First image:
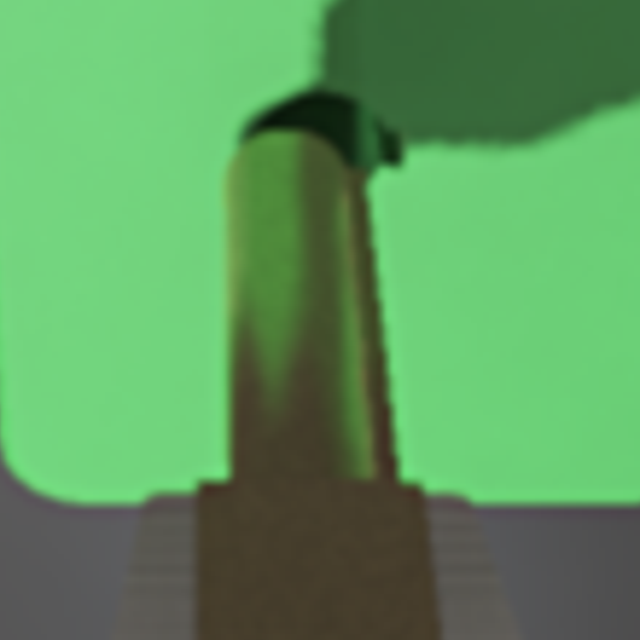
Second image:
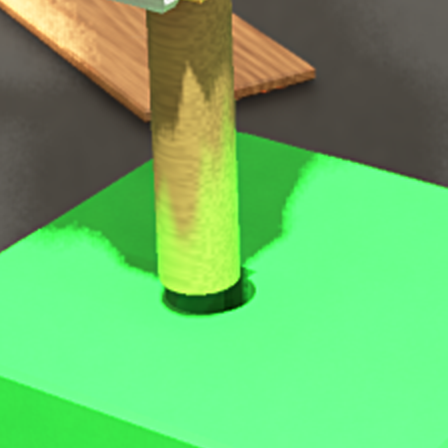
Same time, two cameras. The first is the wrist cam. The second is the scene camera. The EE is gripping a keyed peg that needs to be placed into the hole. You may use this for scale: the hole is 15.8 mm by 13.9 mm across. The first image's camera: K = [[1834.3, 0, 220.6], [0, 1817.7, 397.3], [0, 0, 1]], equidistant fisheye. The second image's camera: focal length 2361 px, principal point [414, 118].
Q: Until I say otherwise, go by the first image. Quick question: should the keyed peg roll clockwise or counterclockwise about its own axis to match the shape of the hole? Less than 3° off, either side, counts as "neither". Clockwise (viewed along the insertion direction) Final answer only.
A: neither
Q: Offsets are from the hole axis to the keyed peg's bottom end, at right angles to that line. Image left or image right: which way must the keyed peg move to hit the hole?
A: Image right
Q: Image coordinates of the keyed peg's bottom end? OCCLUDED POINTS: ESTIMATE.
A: [284, 181]
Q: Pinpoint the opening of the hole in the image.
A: [318, 147]
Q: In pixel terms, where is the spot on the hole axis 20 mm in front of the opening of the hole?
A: [330, 272]
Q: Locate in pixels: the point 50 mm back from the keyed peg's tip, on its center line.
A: [305, 562]
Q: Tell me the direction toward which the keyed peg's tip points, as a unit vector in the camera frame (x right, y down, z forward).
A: [-0.01, -0.68, 0.73]
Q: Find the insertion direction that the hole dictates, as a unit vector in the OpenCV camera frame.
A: [-0.01, -0.68, 0.73]
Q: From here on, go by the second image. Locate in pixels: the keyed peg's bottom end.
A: [199, 273]
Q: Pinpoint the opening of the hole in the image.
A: [210, 291]
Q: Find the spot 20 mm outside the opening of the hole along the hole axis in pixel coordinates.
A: [206, 173]
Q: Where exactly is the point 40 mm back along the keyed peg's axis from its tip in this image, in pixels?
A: [189, 28]
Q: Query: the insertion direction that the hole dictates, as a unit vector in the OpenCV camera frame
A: [0.00, 0.90, 0.43]
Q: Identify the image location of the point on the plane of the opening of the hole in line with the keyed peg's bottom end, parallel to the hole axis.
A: [200, 302]
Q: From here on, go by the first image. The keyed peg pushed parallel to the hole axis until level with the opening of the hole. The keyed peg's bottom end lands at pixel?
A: [282, 153]
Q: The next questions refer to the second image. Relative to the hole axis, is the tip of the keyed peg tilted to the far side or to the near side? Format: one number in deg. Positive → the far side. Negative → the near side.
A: 0
